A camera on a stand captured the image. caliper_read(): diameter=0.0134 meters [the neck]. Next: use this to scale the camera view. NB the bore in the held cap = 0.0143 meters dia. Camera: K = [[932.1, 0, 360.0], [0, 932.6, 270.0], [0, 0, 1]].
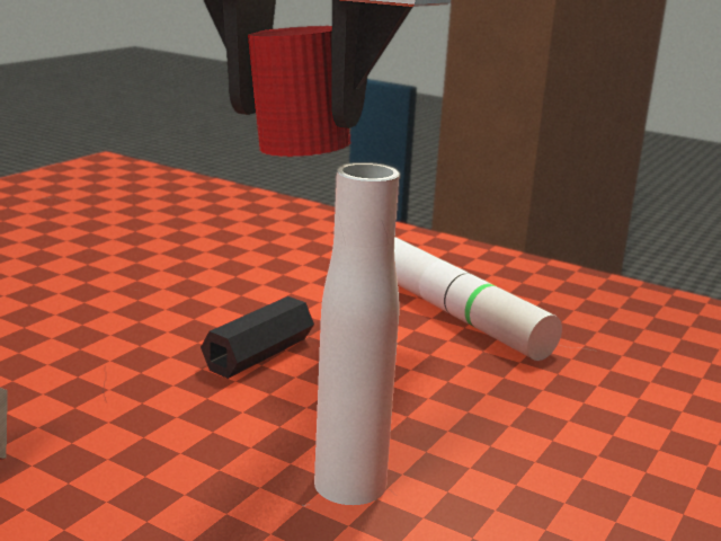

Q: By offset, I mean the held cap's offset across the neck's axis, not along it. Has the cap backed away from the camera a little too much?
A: Yes
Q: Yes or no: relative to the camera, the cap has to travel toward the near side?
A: Yes
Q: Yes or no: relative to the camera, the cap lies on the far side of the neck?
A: Yes
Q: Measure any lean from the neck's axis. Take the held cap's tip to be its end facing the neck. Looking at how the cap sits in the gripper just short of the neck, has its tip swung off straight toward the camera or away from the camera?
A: Its tip has swung 2.2° toward the camera.
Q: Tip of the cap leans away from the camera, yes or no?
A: No
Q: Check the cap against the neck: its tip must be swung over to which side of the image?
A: Left
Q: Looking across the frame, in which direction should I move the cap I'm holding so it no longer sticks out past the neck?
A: To the right.
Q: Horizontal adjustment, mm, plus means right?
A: 13.7 mm
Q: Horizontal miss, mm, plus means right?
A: -13.7 mm
